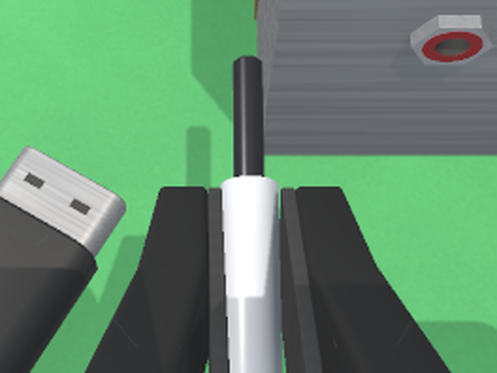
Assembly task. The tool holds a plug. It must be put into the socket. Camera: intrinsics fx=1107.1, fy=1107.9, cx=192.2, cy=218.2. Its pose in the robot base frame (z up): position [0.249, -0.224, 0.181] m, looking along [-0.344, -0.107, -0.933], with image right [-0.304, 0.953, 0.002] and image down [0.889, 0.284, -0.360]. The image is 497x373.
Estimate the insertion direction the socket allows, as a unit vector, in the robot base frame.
[-0.95, -0.30, 0.00]

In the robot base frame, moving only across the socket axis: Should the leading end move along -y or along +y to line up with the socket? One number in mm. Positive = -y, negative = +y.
-25.9

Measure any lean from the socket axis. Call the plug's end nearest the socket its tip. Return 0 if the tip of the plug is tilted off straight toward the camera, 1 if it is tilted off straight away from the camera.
0

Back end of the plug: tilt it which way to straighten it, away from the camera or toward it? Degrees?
Toward the camera, 2°

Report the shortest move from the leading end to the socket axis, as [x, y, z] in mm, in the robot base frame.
[-8.2, 25.9, 1.5]

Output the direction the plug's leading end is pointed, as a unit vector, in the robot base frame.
[-0.95, -0.30, 0.04]

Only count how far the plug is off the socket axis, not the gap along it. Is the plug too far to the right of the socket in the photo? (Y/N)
N
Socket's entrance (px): [452, 47]
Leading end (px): [247, 59]
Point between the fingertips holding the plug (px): [249, 236]
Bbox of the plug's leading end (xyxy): [237, 55, 258, 64]
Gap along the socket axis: 1.1 mm
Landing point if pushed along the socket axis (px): [247, 52]
